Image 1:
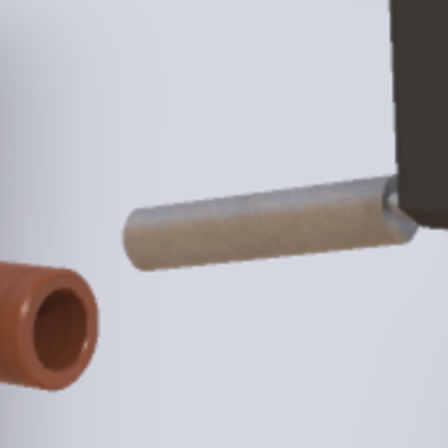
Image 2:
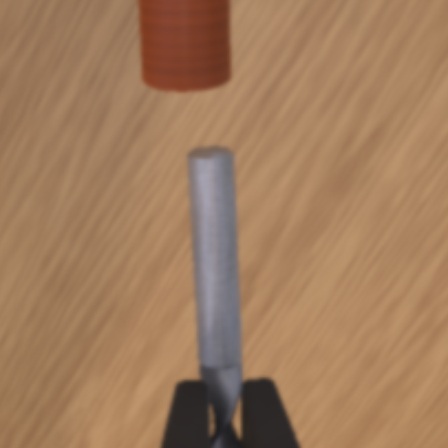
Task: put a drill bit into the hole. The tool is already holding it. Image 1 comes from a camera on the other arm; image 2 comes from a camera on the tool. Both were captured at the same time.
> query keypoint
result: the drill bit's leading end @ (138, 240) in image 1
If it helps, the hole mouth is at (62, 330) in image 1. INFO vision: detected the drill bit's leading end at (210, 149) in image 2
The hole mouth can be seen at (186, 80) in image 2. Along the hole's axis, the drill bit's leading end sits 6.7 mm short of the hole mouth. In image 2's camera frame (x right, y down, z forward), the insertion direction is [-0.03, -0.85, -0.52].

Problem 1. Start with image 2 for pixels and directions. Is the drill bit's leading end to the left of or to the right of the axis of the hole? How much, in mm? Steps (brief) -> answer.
Leading end at (210, 149), hole at (186, 80)
Gap along the axis ≈ 6.7 mm
Pushed straight in, it lands at (209, 99)
Its miss has a component of 22.1 px to the right
Scale that way ≈ 7.76 px/mm
Offset = 22.1 / 7.76 = 2.8 mm
Final answer: Right, 2.8 mm

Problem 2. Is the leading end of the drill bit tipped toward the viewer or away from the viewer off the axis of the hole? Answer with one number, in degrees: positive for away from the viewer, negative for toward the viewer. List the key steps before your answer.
Leading end at (210, 149)
30 mm back along its center line: (220, 367)
If it were straight, that would be at (214, 351)
The difference has a component of 19.2 px toward the viewer
At about 3.78 px/mm, that's 19.2 / 3.78 = 5.1 mm
Its tail end leans asin(5.1 / 30) = 10° that way, so its leading end points away from the viewer
Final answer: 10

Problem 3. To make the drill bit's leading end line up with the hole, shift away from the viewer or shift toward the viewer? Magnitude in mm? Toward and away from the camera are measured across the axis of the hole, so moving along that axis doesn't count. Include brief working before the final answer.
Image 2: leading end at (210, 149), hole at (186, 80)
Image 1: leading end at (138, 240), hole at (62, 330)
Let g be the gap along the axis, d the offset away from image 2's camera, and s the offset to the right in image 2
s ≈ 2.8 mm
In image 2 it looks 8.9 mm out along the axis: 0.96 g - 0.27 d = 8.9
In image 1 it looks -9.4 mm across the axis (down is positive): 0.99 d - 0.15 s = -9.4
Solving: g = 6.7 mm, d = -9.1 mm
Final answer: Away, 9.1 mm

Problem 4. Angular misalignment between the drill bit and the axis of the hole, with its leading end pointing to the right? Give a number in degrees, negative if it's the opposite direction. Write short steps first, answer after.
Leading end at (210, 149)
30 mm back along its center line: (220, 367)
If it were straight, that would be at (214, 351)
The difference has a component of 5.6 px to the right
At about 7.21 px/mm, that's 5.6 / 7.21 = 0.8 mm
Its tail end leans asin(0.8 / 30) = 2° that way, so its leading end points to the left
Final answer: -2

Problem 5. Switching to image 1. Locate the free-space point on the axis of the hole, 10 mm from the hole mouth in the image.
(142, 341)

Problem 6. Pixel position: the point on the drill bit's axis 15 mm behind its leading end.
(268, 224)

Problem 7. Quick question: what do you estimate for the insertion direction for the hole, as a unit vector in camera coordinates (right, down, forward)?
[-0.76, -0.06, 0.65]

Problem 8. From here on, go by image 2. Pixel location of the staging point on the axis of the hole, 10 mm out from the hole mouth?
(188, 150)

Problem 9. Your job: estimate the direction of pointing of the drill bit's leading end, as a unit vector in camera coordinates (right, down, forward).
[-0.05, -0.93, -0.37]

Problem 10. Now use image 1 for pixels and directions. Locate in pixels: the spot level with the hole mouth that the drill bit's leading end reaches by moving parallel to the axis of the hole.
(85, 235)
